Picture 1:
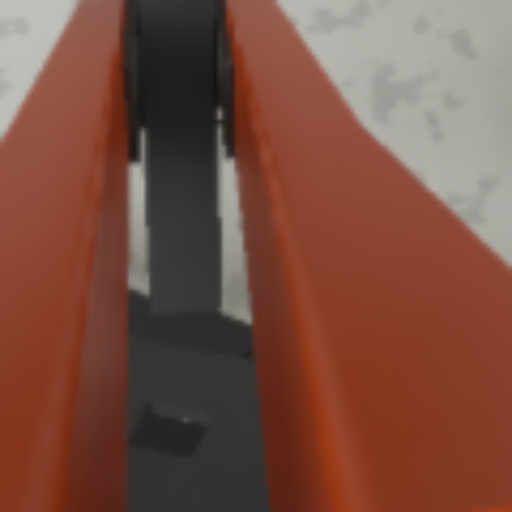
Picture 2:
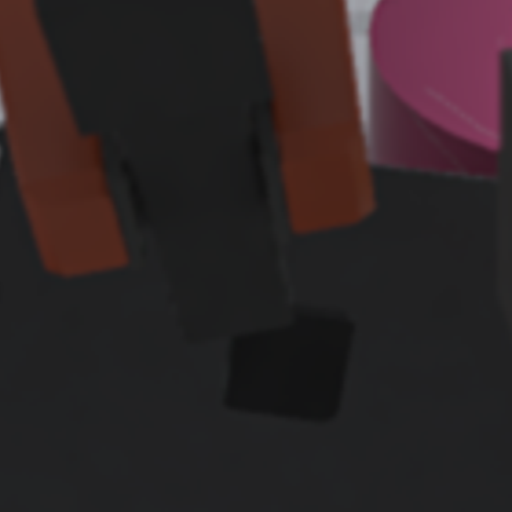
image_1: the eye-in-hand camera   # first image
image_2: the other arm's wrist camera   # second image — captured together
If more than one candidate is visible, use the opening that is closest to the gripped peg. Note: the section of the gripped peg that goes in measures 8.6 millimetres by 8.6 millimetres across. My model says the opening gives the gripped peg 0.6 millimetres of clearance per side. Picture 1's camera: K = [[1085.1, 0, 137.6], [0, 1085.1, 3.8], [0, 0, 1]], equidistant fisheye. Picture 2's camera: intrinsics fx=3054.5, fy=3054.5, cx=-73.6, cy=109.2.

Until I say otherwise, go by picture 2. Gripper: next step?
Tilt the gripped peg's tail end 4° farther from the camera, pivoting on its tip. Turn it 21° clockwise, as seen from its tail end. Move the gripped peg 2.4 mm right and 0.8 mm farther from the camera. Then guide it straight in.
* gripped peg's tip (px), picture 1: [185, 295]
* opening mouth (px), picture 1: [167, 428]
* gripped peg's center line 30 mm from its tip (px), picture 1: [177, 59]
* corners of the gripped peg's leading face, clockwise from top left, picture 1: [150, 281], [219, 278], [222, 310], [149, 313]
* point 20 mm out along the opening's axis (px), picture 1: [167, 300]
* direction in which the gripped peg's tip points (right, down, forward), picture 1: [0.04, 0.98, 0.21]
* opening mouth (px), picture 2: [287, 359]
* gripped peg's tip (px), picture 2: [229, 281]
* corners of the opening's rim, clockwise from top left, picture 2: [239, 296], [357, 312], [336, 425], [216, 407]
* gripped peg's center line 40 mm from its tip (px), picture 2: [171, 70]
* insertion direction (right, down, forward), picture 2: [0.22, 0.44, 0.87]
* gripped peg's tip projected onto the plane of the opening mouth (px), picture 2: [262, 377]
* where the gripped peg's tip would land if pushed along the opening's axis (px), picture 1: [184, 423]
